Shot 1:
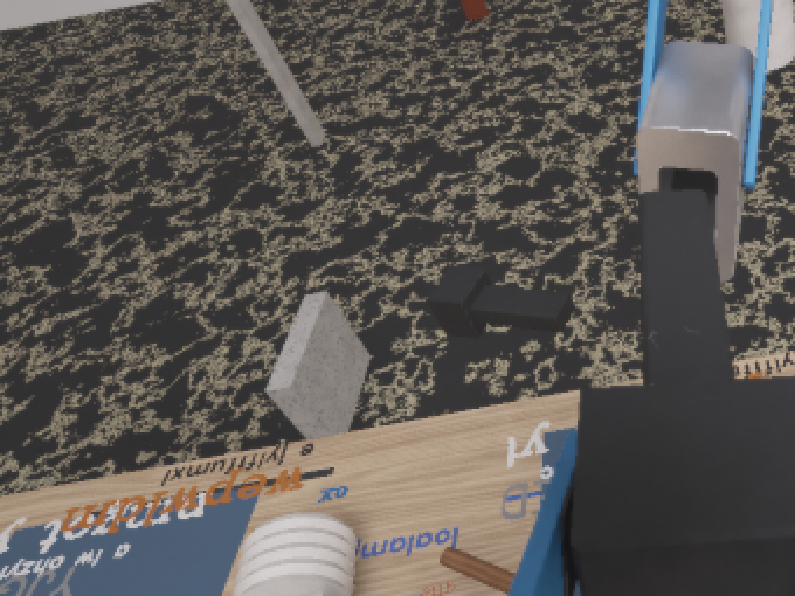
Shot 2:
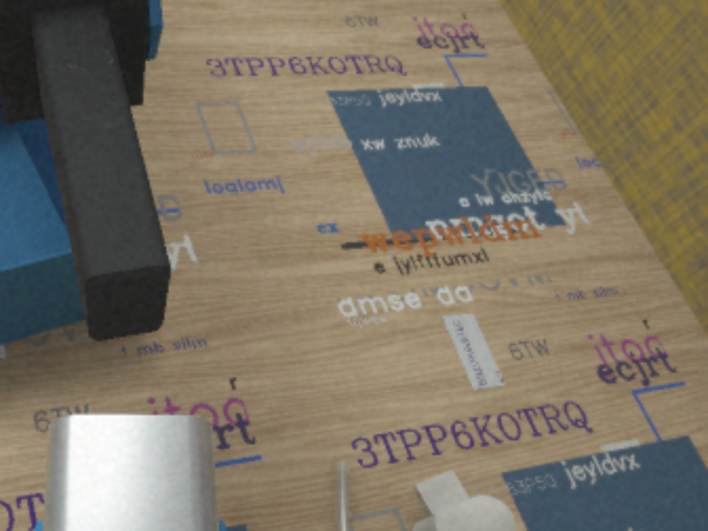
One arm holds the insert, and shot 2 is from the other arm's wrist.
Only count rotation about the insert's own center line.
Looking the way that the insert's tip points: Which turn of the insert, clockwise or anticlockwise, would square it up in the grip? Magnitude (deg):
0.3° clockwise

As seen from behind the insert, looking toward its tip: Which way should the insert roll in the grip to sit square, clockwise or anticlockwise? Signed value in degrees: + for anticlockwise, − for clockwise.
-0.3

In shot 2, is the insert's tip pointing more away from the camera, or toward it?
toward
